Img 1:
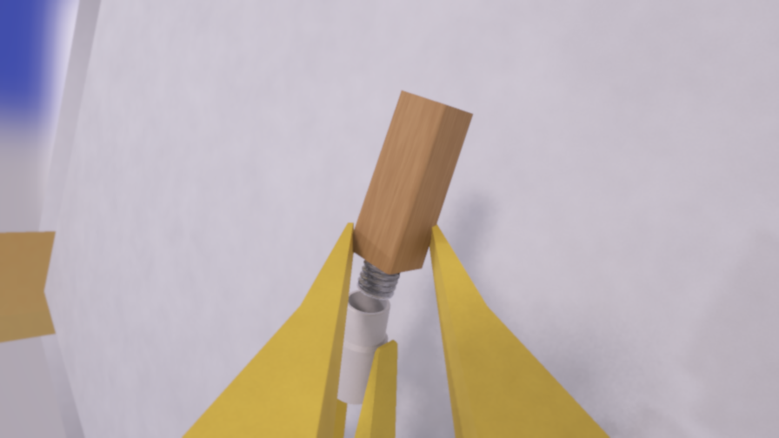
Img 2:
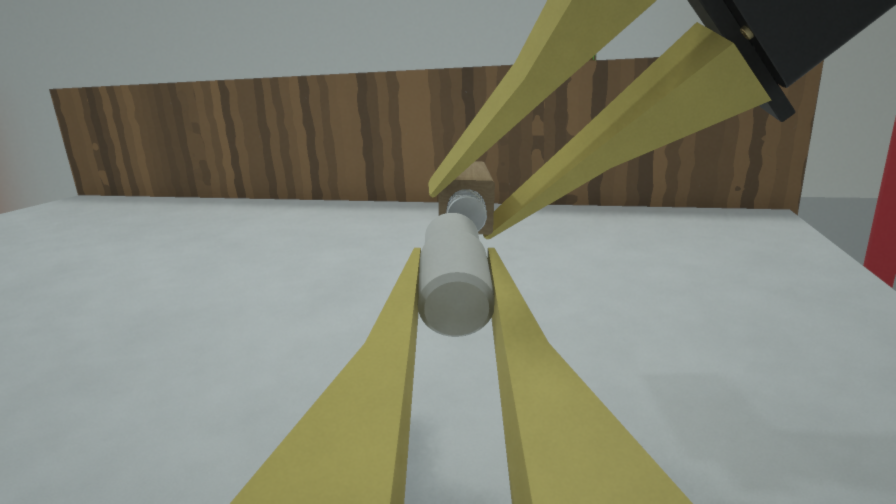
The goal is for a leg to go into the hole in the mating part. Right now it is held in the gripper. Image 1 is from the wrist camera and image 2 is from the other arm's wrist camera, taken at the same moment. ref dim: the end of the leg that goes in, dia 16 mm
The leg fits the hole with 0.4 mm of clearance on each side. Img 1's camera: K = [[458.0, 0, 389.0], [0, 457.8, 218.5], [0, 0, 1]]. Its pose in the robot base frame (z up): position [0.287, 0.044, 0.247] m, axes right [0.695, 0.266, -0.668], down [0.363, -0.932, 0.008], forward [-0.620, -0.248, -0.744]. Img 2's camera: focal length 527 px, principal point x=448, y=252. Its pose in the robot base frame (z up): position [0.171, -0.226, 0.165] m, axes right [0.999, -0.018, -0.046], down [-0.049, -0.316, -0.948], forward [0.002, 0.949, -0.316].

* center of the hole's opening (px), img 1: x=367, y=301
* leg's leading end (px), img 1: x=374, y=290
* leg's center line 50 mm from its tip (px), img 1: x=413, y=173
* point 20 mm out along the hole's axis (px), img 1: x=374, y=259
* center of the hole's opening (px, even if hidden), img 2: x=451, y=236
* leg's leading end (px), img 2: x=466, y=216
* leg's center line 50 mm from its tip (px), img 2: x=465, y=190
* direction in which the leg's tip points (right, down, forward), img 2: [-0.02, 0.30, -0.95]
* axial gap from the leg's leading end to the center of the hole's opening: 9.9 mm
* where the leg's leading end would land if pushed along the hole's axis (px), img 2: x=468, y=227
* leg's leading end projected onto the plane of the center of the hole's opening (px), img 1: x=371, y=311

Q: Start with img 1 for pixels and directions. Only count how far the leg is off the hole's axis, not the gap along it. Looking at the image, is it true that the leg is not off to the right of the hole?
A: No

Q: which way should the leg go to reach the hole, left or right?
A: left

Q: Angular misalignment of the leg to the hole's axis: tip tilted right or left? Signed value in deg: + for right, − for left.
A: -8.7

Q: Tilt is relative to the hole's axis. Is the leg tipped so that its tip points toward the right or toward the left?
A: Its tip points toward the left.

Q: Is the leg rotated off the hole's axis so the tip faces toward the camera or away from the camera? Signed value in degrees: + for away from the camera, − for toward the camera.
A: -6.1

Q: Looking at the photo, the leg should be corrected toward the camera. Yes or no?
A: No

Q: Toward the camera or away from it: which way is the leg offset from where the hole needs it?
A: Toward
